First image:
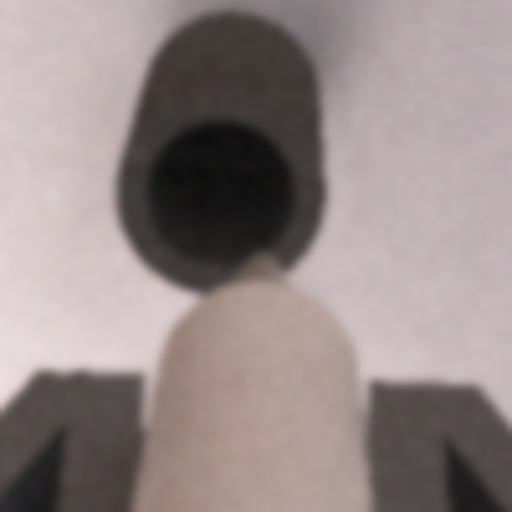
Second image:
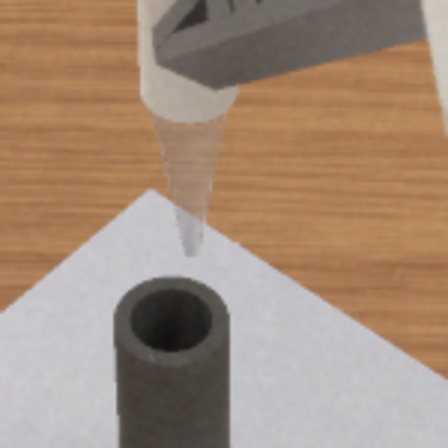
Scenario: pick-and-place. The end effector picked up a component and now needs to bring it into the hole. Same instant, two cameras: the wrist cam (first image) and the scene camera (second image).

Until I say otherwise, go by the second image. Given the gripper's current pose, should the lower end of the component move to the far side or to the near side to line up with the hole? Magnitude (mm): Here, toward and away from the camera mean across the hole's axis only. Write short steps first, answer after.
Tip at x=191, y=251, hole at x=171, y=320
Gap along the axis ≈ 6.9 mm
Pushed straight in, it lands at x=192, y=300
Its miss has a component of 19.3 px to the far side
Scale that way ≈ 8.2 px/mm
Offset = 19.3 / 8.2 = 2.4 mm
=> near side, 2.4 mm
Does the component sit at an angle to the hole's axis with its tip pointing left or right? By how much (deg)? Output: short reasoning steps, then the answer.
Tip at x=191, y=251
20 mm back along its center line: x=189, y=100
If it were straight, that would be at x=189, y=100
The difference has a component of 0.0 px right
At about 11.39 px/mm, that's 0.0 / 11.39 = 0.0 mm
Its back end leans asin(0.0 / 20) = 0° that way
=> 0°
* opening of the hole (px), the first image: x=220, y=194
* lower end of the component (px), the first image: x=262, y=267
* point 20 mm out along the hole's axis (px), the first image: x=211, y=283
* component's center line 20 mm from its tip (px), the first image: x=258, y=371
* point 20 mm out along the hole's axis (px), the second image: x=167, y=173
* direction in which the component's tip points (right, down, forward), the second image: [0.06, 0.74, 0.67]
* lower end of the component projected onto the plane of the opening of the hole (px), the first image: x=263, y=237
